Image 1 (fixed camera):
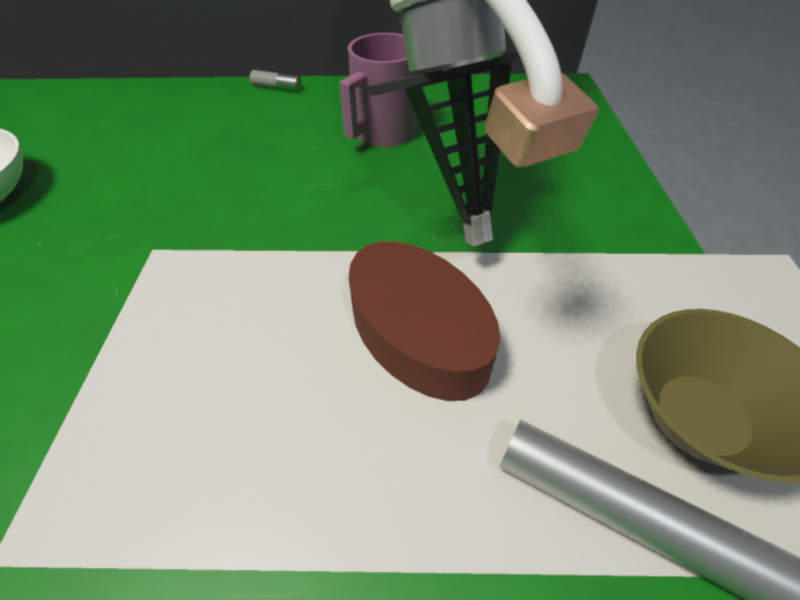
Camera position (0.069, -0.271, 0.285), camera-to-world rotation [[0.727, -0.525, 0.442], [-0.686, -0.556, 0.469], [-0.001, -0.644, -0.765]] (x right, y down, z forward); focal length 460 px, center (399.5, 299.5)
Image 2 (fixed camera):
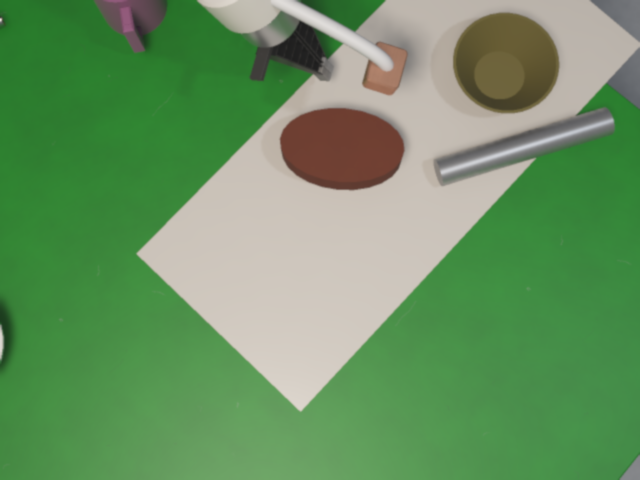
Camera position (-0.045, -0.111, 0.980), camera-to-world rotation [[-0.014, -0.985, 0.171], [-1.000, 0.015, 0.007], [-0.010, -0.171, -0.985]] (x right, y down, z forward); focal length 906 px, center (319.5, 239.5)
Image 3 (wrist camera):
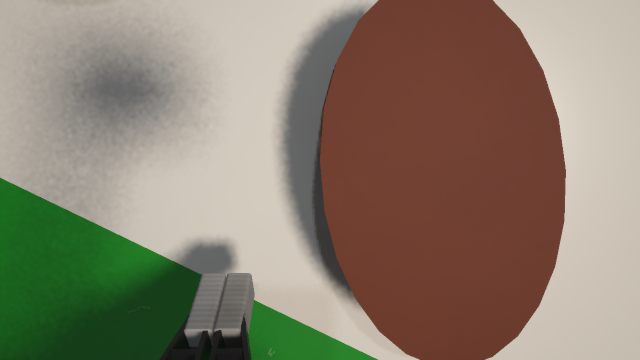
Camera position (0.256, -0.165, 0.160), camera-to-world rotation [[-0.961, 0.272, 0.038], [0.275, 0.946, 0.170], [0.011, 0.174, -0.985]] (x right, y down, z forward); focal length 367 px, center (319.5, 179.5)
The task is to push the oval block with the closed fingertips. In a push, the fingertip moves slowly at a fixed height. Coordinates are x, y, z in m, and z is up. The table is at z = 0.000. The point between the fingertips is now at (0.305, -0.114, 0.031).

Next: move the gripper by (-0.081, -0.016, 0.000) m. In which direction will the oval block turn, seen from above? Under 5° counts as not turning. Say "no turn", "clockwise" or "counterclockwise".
no turn

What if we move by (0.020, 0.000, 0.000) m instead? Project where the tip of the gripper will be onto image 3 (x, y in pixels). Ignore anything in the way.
(177, 298)

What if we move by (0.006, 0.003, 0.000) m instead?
(217, 295)

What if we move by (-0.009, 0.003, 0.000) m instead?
(254, 285)

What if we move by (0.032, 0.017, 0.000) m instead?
(163, 345)

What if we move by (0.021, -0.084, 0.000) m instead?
(90, 77)

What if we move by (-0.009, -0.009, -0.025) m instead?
(255, 233)
